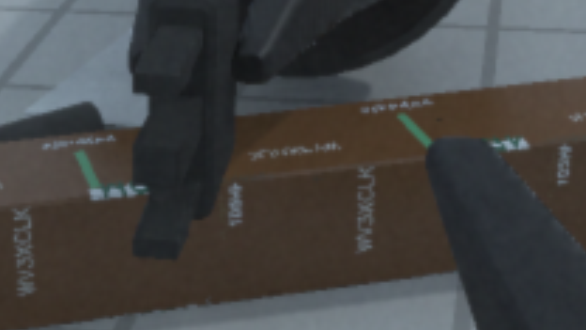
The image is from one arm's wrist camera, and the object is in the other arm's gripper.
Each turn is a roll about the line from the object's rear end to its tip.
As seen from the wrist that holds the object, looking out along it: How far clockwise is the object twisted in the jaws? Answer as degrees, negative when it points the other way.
-2

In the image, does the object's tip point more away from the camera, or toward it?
toward
